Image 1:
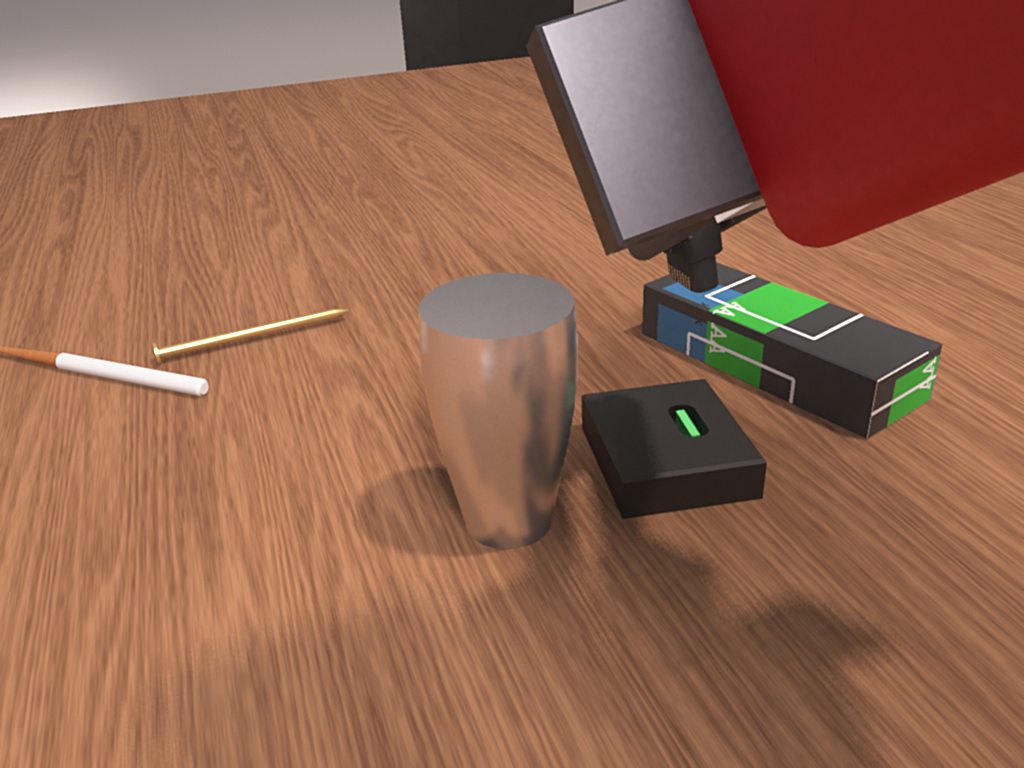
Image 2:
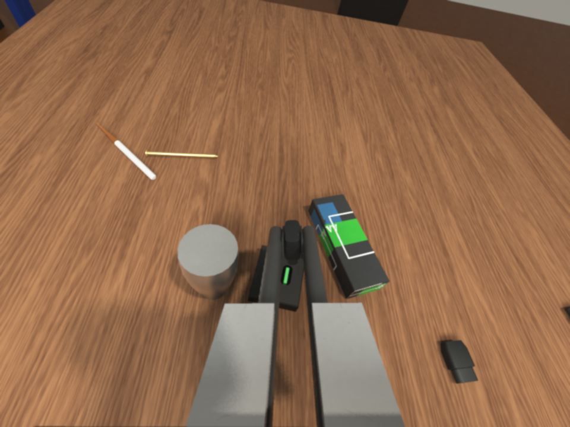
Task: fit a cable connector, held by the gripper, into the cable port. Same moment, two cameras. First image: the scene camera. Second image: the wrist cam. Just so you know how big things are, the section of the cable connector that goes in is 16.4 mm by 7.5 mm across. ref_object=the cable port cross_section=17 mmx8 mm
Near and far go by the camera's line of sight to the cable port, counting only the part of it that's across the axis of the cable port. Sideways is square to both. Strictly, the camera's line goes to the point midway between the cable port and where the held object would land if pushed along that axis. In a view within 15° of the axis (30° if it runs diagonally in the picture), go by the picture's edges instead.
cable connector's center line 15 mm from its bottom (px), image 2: (292,241)
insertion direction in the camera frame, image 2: [-0.16, 0.57, 0.81]
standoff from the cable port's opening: 44.5 mm
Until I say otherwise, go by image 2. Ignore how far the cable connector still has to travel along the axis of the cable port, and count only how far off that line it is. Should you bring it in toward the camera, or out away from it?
Out away from it
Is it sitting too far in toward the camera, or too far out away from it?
Too far in toward the camera
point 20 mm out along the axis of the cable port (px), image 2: (290,264)
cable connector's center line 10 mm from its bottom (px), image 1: (688,243)
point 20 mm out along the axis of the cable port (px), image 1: (691,356)
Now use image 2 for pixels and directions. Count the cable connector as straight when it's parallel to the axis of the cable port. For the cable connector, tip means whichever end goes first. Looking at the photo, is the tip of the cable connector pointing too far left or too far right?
It's pointing too far right.
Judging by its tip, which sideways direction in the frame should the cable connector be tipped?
Left
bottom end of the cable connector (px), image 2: (292,253)
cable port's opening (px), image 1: (687,420)
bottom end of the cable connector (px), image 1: (693,279)
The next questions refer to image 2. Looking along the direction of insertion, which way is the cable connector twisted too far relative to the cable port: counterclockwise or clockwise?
counterclockwise
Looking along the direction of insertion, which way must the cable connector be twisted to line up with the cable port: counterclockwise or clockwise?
clockwise
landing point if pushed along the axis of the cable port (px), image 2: (282,279)
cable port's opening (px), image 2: (286,274)
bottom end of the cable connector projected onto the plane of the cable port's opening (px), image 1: (684,429)
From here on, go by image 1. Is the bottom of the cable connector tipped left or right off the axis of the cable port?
right
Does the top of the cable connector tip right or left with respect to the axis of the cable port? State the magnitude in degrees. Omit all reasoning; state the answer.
10° left
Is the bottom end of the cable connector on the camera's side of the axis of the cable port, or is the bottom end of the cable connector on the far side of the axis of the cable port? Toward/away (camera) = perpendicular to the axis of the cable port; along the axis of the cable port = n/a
camera's side
